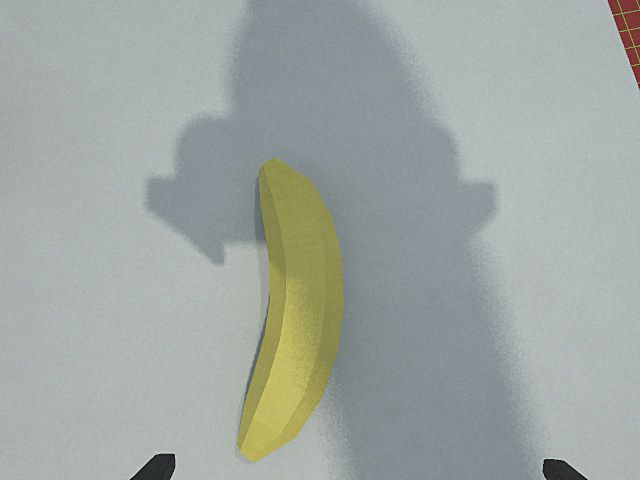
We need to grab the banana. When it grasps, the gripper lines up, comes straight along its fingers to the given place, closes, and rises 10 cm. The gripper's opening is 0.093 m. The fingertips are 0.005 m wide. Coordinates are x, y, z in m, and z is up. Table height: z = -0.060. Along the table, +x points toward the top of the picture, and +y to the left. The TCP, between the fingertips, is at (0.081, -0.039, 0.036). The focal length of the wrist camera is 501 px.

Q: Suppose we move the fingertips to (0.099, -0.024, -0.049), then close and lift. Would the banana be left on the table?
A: No.

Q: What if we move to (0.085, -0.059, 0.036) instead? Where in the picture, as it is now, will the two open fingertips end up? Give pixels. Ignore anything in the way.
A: (257, 445) and (623, 451)

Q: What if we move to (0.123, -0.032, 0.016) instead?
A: (179, 301) and (480, 305)

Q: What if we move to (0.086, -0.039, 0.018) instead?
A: (193, 430) and (515, 434)
